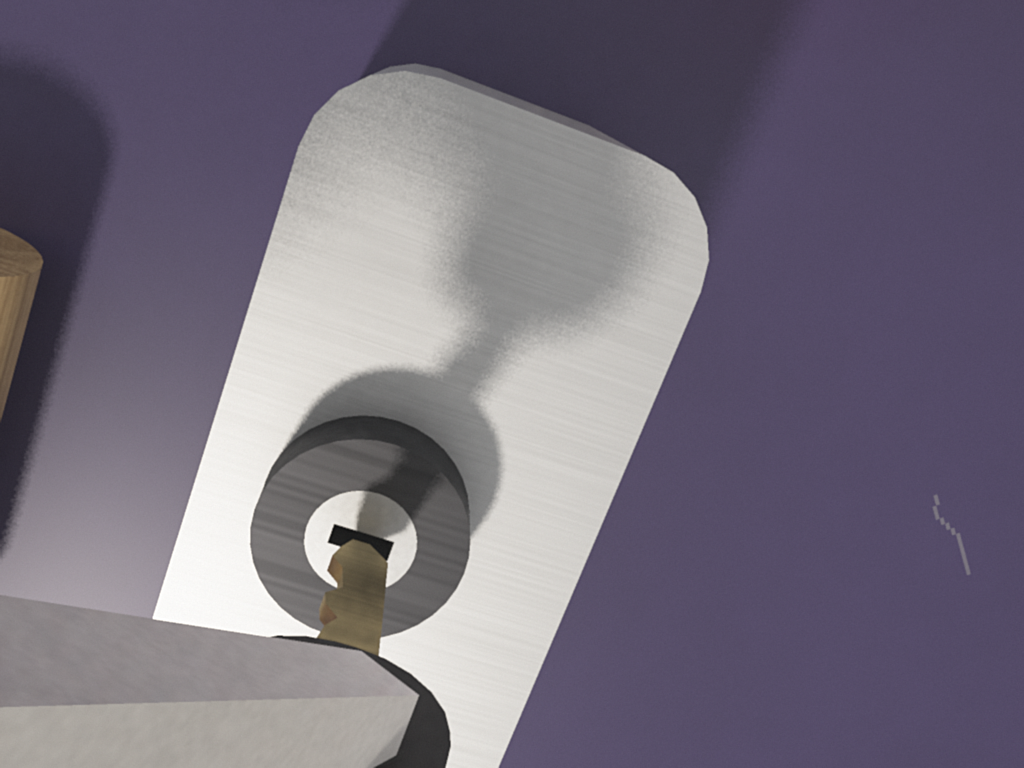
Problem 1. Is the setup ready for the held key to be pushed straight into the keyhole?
Yes. It's lined up and straight, so push it straight in.

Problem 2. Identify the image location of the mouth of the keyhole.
(360, 542)

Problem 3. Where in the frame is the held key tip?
(358, 549)

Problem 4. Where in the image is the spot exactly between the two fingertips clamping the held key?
(368, 751)

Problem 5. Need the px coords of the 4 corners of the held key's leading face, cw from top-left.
(352, 539), (369, 544), (364, 559), (347, 554)

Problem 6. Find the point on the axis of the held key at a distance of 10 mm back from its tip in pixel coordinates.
(351, 593)

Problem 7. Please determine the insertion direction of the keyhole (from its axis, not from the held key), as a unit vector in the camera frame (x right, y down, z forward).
[-0.06, -0.30, 0.95]

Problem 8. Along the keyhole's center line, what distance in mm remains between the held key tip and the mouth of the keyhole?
1.6 mm

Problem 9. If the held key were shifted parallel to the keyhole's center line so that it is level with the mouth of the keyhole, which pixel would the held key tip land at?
(359, 543)

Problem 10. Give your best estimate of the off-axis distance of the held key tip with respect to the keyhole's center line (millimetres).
0.2
